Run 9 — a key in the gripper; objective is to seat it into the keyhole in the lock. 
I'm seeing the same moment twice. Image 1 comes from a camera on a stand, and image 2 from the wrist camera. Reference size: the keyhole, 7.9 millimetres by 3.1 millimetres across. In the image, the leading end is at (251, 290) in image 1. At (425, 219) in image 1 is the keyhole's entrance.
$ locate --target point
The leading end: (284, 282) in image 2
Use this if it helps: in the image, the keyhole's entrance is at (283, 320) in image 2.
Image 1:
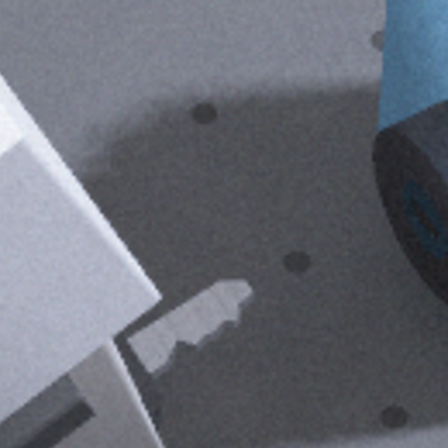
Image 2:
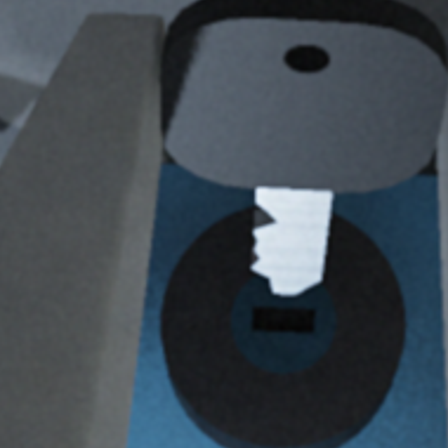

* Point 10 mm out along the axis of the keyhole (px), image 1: (369, 246)
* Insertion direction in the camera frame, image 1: [0.87, -0.44, 0.23]
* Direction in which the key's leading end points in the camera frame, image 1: [0.85, -0.53, 0.00]
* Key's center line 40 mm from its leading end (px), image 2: (307, 42)
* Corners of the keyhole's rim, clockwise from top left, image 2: (252, 306), (315, 308), (314, 333), (251, 331)
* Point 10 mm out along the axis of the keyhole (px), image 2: (285, 298)
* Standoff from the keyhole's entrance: 31.3 mm
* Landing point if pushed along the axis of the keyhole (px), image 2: (279, 353)
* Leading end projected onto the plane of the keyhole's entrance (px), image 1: (427, 205)
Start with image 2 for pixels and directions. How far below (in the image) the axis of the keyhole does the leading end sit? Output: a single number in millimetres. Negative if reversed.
4.1
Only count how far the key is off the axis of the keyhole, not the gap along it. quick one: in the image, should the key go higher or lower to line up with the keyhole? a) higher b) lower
a
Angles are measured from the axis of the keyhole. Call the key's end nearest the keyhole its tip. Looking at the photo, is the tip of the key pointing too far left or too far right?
It's pointing too far left.
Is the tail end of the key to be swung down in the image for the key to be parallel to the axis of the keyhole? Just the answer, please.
Yes
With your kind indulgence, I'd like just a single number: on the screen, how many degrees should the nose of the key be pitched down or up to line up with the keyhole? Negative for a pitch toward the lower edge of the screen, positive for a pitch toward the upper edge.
+14.4°
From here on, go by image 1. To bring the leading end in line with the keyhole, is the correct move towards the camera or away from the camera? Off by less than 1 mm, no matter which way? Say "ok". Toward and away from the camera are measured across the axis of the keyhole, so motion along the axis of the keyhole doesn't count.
Away
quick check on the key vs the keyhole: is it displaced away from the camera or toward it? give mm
toward the camera, 3.7 mm
